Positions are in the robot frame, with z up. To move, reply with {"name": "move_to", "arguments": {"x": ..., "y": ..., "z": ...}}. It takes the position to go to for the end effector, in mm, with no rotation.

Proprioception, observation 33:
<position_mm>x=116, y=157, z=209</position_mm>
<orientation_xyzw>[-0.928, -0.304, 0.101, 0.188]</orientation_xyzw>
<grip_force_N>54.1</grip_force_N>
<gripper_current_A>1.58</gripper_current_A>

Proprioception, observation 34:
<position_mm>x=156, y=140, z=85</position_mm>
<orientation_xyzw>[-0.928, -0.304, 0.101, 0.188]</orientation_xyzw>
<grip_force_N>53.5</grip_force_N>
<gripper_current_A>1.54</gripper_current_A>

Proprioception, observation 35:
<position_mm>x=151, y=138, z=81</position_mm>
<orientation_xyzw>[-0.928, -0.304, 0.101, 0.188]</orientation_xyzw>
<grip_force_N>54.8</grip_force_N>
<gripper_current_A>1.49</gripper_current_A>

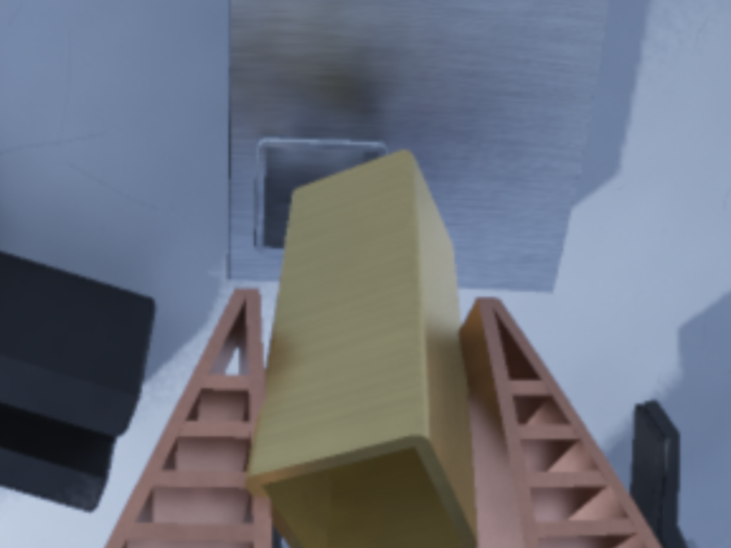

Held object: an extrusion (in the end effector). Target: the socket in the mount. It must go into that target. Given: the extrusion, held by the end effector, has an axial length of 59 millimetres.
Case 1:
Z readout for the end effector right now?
81 mm
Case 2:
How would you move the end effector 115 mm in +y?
{"name": "move_to", "arguments": {"x": 151, "y": 253, "z": 81}}
